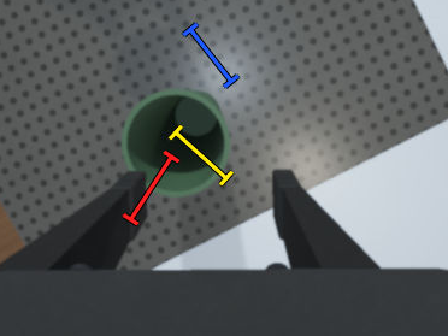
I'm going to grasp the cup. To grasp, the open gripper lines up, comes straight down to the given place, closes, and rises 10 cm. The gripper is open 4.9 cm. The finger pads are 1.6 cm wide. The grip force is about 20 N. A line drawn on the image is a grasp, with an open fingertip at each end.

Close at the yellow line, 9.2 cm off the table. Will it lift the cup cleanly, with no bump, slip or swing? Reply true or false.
true
